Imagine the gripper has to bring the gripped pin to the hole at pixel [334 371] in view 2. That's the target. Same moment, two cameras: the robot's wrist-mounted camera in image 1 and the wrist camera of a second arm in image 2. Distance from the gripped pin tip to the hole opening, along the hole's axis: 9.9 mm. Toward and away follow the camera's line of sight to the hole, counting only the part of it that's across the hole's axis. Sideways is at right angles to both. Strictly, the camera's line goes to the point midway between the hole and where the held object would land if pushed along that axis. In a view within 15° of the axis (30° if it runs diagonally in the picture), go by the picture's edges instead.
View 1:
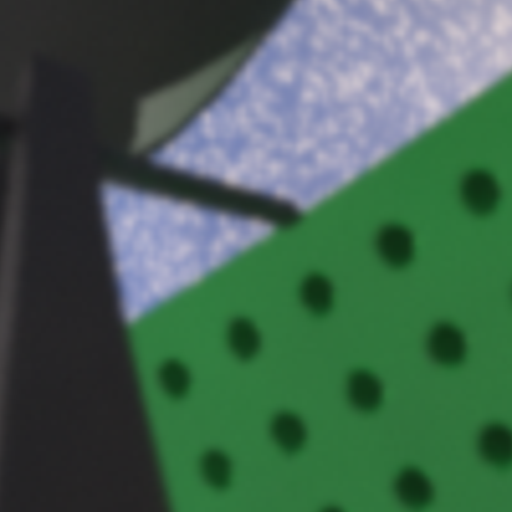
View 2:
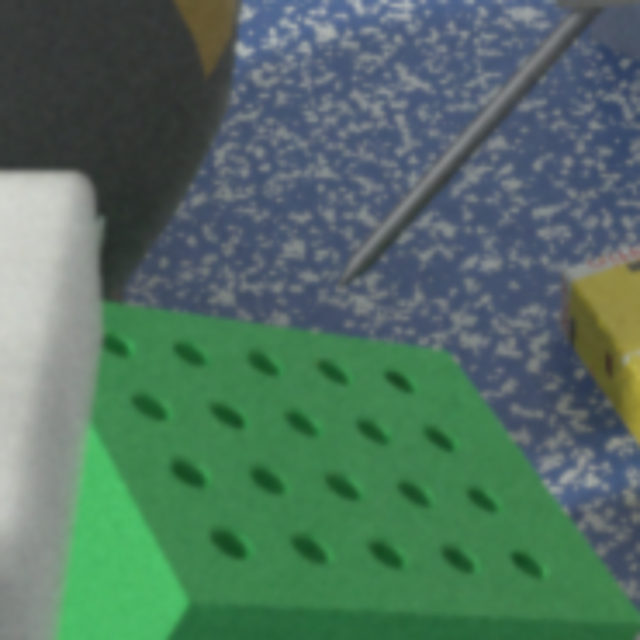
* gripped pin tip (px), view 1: (303, 218)
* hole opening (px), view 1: (394, 245)
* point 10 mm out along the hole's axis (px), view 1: (341, 259)
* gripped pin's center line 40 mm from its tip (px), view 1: (129, 172)
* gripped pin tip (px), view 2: (337, 288)
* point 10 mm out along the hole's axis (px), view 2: (368, 316)
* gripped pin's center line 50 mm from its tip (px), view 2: (580, 17)
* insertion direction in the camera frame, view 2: [-0.46, 0.78, 0.43]
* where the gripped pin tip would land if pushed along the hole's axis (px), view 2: (304, 342)
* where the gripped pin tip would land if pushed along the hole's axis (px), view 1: (356, 207)

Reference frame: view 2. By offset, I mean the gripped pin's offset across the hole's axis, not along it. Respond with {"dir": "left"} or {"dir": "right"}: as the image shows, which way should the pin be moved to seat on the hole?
{"dir": "right"}

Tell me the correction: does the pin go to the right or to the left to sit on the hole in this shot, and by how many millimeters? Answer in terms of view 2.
To the right, 5.7 millimeters

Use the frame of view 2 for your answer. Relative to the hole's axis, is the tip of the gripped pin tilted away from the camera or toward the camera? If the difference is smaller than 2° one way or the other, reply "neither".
toward

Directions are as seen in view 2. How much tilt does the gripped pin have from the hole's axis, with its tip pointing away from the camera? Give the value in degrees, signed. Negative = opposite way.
-17

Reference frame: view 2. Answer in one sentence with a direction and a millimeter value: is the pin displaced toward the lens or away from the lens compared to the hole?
It is displaced 2.7 mm away from the lens.

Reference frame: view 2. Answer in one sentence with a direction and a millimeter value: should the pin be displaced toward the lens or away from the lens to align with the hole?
It should be displaced 2.7 mm toward the lens.

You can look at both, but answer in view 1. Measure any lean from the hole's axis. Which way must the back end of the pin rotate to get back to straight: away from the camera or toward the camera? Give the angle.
Away from the camera, 17°

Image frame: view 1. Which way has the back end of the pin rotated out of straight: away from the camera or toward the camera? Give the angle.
Toward the camera, 17°
